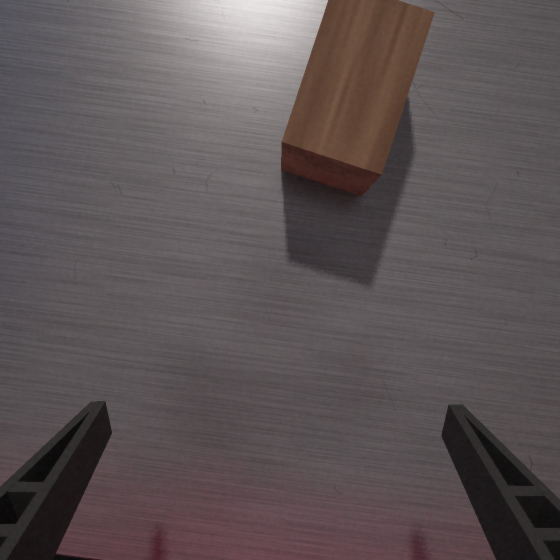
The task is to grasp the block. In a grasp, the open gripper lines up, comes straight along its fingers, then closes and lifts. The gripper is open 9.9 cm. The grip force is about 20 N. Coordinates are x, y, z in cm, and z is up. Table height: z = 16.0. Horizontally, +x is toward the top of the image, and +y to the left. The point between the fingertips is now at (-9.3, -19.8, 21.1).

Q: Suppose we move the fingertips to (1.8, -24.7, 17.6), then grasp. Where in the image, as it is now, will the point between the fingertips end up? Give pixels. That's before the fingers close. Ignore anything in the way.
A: (402, 98)

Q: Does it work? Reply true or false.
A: true
